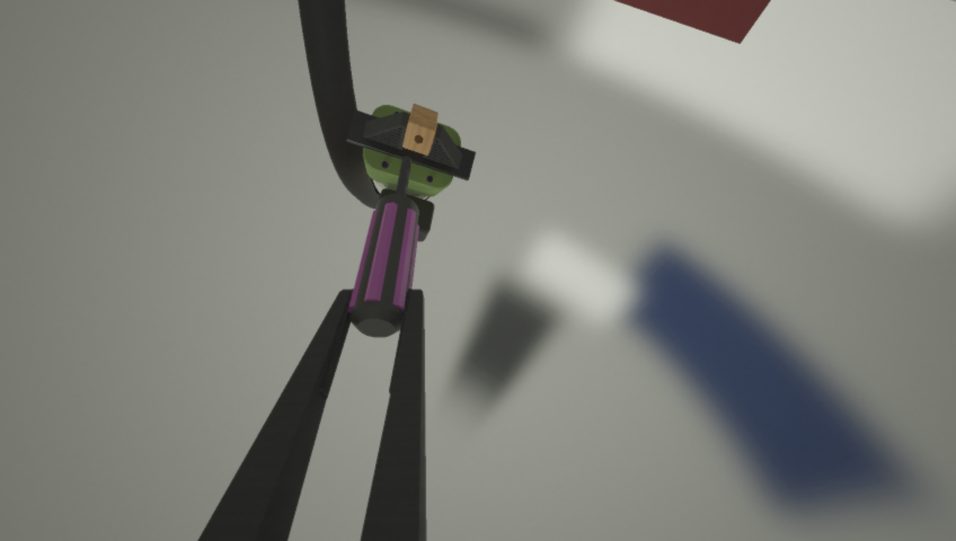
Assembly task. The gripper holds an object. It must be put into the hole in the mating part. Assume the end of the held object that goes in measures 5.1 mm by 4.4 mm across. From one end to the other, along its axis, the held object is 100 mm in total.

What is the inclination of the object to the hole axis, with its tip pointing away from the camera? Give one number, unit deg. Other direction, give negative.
-2

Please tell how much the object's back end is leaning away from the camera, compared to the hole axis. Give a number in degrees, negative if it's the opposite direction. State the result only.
+2

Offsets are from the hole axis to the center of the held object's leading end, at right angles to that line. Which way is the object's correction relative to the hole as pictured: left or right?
Right

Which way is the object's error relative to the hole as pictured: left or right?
Left

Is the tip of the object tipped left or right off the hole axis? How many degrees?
2° left

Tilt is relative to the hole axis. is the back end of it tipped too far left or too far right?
right

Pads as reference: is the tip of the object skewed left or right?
left

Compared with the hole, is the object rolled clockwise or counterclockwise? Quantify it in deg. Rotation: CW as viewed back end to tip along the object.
Unclear from this view: somewhere between 0° and 32° counterclockwise. I'd look again from closer, or from another side.

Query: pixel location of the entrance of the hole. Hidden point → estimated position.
(418, 139)

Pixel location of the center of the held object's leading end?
(407, 159)

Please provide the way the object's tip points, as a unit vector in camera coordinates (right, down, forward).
[-0.03, -0.77, 0.64]

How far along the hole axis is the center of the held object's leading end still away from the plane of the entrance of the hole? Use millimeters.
23.1 mm

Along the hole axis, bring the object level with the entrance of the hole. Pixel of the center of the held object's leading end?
(412, 137)

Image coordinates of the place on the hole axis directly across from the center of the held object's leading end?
(414, 161)

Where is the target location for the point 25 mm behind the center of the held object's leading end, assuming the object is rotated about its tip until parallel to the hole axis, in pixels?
(400, 188)
